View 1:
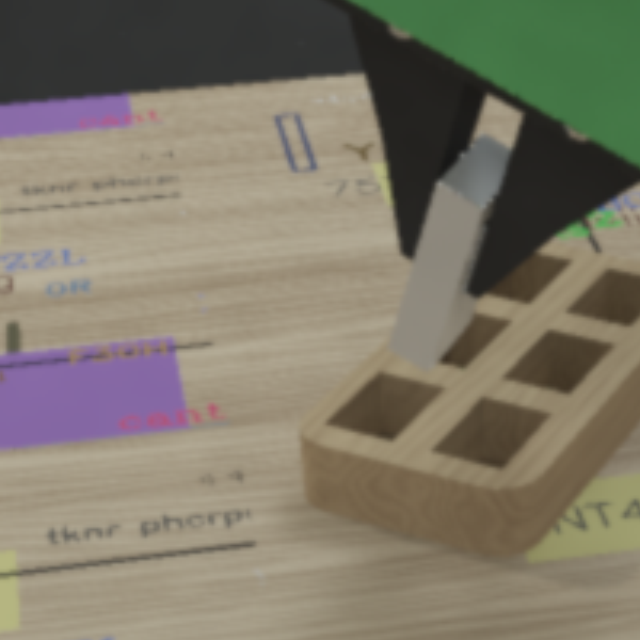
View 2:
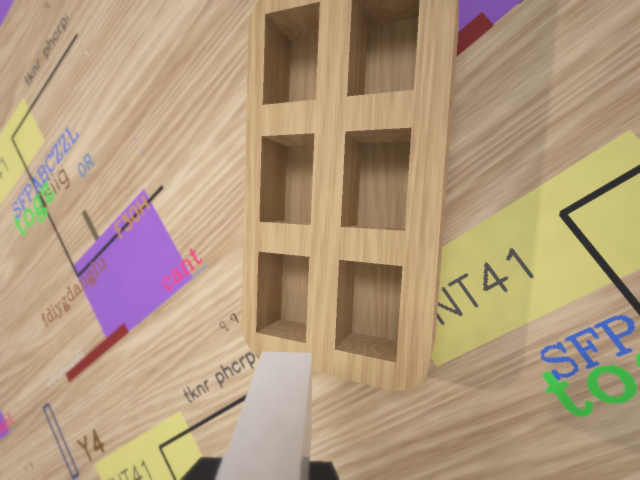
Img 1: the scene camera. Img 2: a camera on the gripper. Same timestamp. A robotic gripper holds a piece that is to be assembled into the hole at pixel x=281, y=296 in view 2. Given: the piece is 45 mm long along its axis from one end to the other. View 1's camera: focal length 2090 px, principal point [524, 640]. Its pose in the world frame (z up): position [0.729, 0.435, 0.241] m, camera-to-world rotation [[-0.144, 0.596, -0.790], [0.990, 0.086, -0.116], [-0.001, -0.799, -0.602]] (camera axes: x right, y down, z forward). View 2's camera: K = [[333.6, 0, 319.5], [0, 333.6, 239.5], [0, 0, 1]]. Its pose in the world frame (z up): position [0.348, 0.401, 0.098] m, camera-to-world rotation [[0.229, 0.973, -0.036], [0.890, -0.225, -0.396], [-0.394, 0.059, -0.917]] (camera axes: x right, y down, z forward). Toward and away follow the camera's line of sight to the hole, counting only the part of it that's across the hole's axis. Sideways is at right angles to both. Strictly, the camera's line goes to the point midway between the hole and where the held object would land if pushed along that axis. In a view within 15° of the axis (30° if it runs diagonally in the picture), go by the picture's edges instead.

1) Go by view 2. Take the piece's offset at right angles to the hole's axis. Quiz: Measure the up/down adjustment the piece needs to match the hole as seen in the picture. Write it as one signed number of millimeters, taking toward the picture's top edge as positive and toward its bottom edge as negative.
+19 mm
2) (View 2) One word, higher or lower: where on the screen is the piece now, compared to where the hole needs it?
lower
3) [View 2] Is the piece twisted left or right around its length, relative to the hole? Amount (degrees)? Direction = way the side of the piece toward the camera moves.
0 deg
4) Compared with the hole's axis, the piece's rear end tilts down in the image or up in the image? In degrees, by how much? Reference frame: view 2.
Down, 21 deg
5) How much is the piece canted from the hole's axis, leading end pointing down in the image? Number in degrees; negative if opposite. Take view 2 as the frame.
-21
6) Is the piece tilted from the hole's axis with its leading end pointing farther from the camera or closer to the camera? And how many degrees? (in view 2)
Farther, 11 deg
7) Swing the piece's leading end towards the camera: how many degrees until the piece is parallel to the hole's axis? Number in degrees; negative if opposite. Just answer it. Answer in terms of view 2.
11
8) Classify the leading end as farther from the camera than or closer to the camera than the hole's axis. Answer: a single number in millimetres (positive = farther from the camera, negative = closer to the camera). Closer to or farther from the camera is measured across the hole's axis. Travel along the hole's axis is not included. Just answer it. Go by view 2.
-6
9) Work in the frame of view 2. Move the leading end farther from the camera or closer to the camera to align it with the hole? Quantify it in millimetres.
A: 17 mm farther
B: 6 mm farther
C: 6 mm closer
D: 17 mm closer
B
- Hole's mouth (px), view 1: [385, 405]
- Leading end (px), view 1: [428, 335]
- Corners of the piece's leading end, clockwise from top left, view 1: [429, 298], [470, 322], [428, 373], [386, 349]
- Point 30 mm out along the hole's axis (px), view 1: [379, 276]
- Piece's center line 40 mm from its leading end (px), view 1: [476, 189]
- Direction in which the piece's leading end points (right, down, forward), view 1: [-0.25, 0.55, 0.80]
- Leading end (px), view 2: [288, 390]
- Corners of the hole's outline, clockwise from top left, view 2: [258, 251], [309, 256], [305, 343], [256, 332]
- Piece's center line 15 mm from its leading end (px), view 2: [275, 458]
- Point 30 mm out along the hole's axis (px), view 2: [206, 328]
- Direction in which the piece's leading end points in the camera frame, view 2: [0.04, -0.25, 0.97]
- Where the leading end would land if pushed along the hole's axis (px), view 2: [334, 344]
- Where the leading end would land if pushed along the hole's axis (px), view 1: [432, 448]
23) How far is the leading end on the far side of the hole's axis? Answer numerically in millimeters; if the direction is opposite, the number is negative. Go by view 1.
-18
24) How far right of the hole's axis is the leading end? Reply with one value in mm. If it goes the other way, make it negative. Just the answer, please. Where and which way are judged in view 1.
9
